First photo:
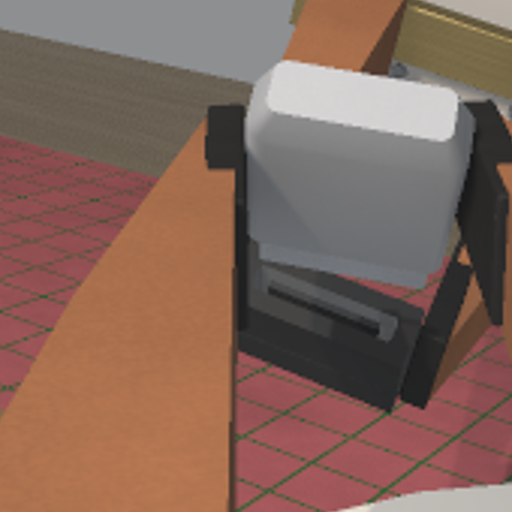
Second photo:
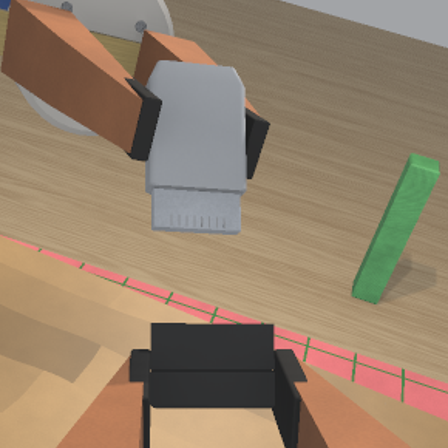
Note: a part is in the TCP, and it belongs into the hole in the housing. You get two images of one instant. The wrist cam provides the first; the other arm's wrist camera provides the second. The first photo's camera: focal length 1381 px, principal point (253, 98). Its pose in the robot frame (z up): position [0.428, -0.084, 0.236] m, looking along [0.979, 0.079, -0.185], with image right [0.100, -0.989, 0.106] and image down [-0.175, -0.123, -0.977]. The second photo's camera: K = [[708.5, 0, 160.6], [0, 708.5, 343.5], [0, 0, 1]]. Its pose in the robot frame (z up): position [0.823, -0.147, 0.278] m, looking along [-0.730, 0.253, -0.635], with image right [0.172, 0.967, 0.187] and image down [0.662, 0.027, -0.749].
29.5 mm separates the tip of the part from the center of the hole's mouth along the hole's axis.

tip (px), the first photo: (343, 262)
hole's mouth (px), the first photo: (324, 302)
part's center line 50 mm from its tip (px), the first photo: (361, 106)
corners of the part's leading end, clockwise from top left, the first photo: (264, 234), (428, 264), (424, 290), (259, 259)
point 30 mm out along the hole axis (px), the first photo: (332, 226)
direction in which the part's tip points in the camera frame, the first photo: [0.01, 0.51, 0.86]
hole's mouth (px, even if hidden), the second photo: (211, 325)
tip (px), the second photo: (196, 230)
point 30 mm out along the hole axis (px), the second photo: (210, 225)
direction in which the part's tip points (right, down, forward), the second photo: [0.00, 0.99, -0.13]
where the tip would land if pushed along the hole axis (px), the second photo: (196, 327)
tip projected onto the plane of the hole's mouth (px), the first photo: (334, 335)
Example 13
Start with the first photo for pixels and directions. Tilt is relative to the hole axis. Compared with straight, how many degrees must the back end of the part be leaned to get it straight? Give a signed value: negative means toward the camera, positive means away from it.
+2°
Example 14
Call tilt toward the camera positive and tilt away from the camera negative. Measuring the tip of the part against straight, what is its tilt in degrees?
-2°
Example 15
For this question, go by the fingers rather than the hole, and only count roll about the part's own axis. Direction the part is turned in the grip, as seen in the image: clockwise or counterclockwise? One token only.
clockwise
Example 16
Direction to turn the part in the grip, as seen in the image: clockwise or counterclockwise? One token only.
counterclockwise
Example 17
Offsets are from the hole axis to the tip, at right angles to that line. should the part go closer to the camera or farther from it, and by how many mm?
farther from the camera, 6.1 mm
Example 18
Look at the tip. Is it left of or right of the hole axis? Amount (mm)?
right, 2.5 mm
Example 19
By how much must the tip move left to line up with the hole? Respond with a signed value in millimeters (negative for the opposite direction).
2.5
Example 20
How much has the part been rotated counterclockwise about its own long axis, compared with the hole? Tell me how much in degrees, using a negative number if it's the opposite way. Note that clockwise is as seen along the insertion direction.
12
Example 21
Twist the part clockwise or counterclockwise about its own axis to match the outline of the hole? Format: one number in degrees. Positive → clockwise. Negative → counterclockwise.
12
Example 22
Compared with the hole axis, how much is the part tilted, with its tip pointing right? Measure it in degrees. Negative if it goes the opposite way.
0
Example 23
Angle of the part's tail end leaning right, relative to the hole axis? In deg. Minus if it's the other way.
0
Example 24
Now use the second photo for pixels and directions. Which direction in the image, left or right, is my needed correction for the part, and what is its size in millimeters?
Right, 4.4 mm
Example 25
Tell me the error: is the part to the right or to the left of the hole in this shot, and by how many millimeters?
To the left, 4.4 millimeters
